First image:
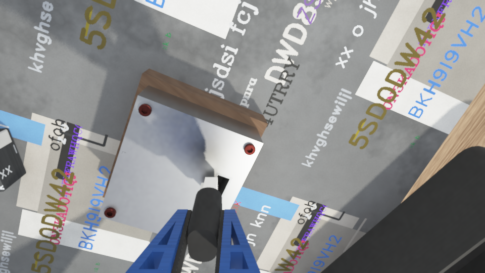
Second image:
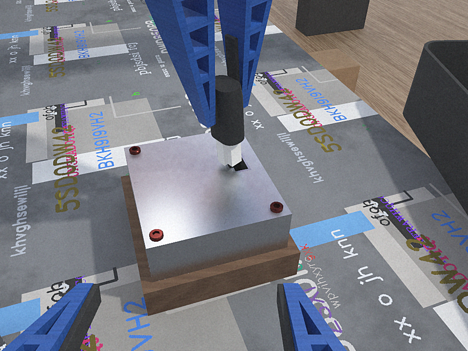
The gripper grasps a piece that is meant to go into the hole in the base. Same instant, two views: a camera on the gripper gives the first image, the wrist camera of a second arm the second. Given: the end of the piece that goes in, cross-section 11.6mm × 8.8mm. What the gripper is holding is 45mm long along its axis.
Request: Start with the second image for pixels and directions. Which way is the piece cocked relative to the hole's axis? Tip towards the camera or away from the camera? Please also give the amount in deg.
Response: Away, 3°
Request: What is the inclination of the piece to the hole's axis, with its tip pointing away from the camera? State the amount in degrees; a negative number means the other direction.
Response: +3
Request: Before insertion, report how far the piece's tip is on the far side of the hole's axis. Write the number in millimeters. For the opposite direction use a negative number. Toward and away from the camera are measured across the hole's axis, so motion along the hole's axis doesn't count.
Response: -1.4
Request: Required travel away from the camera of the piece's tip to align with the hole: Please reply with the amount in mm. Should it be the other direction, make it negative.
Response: +1.4
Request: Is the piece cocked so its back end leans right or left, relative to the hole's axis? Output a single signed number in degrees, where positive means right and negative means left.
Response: -3
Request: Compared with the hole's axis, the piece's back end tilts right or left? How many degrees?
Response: Left, 3°
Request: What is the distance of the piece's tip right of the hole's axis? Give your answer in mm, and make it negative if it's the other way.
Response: -4.6
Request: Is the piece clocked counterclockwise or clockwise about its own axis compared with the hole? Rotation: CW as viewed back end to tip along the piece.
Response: Counterclockwise
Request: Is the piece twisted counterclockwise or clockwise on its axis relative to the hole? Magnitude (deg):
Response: Counterclockwise, 24°
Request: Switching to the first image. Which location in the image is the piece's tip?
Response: (211, 186)
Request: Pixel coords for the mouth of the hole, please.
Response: (219, 185)
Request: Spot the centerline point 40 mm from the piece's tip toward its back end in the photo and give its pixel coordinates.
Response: (203, 237)
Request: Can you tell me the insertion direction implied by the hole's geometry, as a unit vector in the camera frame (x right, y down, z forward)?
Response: [-0.08, -0.37, 0.93]
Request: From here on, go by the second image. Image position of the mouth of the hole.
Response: (238, 163)
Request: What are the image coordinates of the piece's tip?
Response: (229, 158)
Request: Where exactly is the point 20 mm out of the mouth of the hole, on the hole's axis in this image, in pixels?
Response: (238, 131)
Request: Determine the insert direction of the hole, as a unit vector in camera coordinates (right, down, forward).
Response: [-0.01, 0.76, 0.65]
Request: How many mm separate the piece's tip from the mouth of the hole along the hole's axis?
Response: 3.8 mm
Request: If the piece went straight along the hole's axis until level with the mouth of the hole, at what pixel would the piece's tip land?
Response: (229, 164)
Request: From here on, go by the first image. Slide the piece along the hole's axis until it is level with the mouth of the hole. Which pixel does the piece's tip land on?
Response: (211, 182)
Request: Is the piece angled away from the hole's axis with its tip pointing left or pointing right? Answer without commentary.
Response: Right
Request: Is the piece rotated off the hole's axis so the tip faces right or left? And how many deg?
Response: Right, 4°
